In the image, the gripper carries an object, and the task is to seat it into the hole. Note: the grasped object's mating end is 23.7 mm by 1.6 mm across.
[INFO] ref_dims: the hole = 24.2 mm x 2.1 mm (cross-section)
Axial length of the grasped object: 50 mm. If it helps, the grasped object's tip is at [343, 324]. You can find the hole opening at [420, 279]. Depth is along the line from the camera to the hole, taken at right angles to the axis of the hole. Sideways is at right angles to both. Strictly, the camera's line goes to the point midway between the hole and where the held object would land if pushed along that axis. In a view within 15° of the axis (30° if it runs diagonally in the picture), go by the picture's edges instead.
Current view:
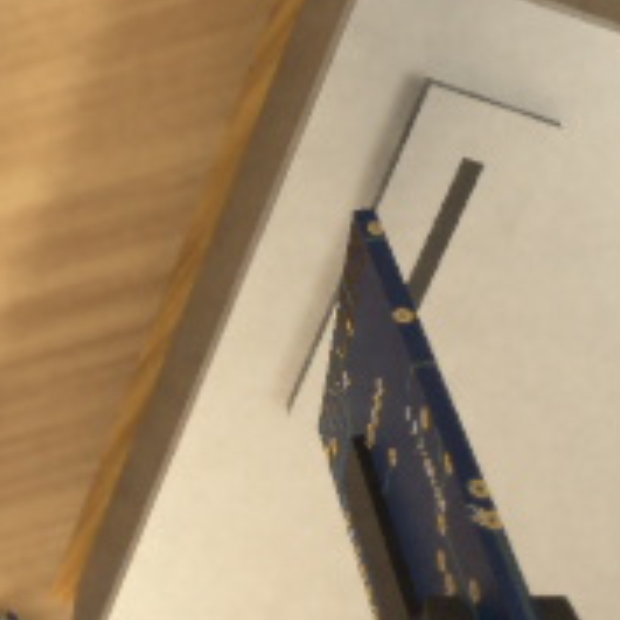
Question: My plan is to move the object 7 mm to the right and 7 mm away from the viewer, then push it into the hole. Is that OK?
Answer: Not yet. Tilt the object's back end 20 deg toward the viewer, pivoting on its tip. Roll it 18 deg clockwise, as seen from its back end. Then make that move, and push it straight in.
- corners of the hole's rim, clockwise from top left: [463, 157], [484, 164], [380, 393], [359, 387]
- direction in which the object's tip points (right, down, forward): [-0.12, -0.62, 0.77]
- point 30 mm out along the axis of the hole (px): [495, 460]
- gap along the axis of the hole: 17 mm
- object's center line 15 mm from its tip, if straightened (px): [370, 424]
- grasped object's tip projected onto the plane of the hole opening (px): [320, 236]
